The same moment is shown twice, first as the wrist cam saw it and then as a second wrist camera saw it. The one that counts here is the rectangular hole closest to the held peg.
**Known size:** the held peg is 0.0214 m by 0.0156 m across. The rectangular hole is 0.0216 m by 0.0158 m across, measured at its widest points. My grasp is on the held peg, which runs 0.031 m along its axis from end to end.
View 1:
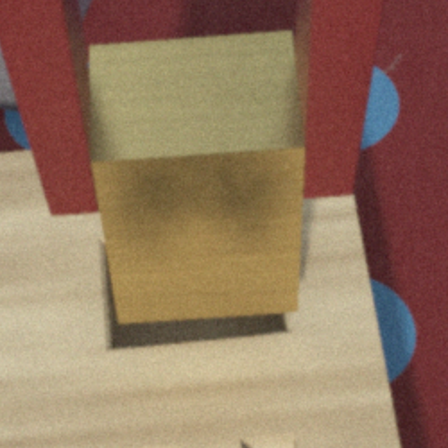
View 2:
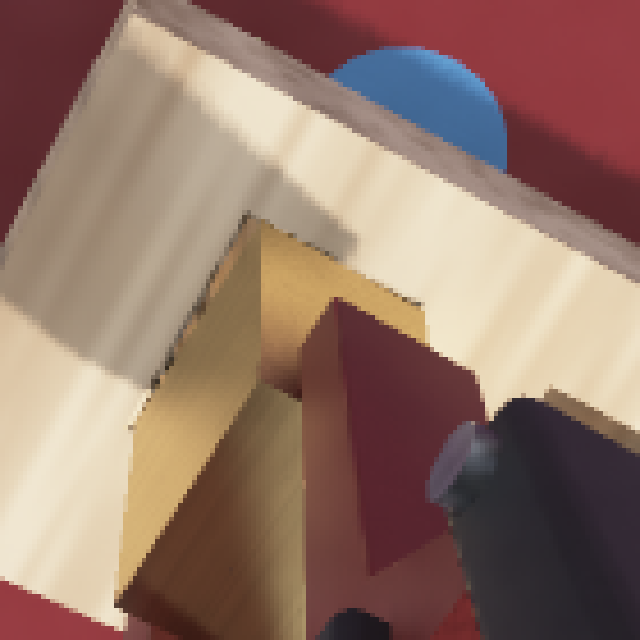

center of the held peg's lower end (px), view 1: (204, 263)
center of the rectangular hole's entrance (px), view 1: (193, 283)
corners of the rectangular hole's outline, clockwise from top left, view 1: (103, 240), (272, 223), (287, 329), (110, 346)
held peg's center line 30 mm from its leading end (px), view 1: (194, 99)
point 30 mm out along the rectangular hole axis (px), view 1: (180, 126)
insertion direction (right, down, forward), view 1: [0.07, 0.50, 0.86]
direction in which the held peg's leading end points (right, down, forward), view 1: [0.07, 0.50, 0.86]
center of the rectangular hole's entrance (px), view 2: (272, 366)
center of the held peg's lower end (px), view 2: (278, 367)
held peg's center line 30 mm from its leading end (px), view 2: (278, 539)
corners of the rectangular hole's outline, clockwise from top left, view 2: (249, 219), (414, 304), (295, 502), (133, 426)
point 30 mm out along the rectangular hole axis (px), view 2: (272, 533)
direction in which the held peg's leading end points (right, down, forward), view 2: [-0.08, -0.52, 0.85]
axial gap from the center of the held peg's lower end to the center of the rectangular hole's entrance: 3.7 mm
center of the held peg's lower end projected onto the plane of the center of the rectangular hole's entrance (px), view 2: (278, 349)
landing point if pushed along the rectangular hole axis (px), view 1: (205, 280)
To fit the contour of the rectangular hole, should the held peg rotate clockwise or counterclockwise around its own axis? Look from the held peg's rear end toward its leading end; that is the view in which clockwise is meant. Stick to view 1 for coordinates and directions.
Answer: counterclockwise
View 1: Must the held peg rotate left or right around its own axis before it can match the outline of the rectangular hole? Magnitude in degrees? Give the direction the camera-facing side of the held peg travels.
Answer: right, 2°
